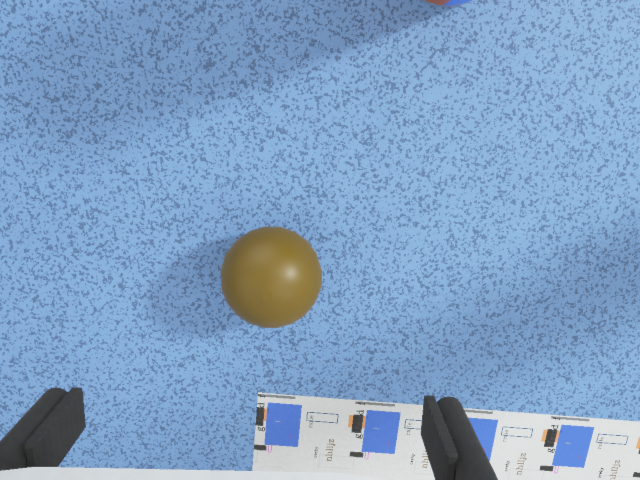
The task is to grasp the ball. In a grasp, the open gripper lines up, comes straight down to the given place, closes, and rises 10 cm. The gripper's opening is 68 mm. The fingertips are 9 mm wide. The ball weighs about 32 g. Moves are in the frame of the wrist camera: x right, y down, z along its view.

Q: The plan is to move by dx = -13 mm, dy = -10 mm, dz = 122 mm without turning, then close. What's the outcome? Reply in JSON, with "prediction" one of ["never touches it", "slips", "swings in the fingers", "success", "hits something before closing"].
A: {"prediction": "slips"}
